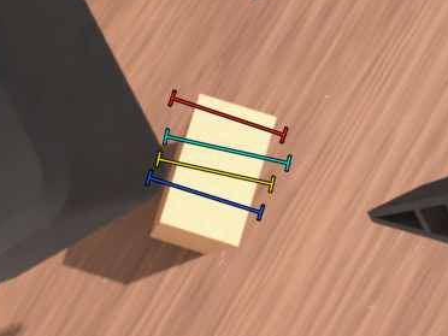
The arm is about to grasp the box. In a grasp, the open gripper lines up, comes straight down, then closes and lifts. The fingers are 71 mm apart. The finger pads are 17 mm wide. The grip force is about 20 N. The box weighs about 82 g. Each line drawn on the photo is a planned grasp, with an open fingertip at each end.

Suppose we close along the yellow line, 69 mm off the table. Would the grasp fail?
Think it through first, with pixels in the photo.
Open fingertips: (158, 159) and (271, 184)
Way in: clear.
The fingers overlap it by 28 mm from their tips.
Width at the pads: 45 mm
Once gripped, the pads press on it head-on.
Weight: about 82 g
Center of mass: (204, 185), 5 mm horizontally from the middle of where it's gripped
The pads can hold that.
Answer: No
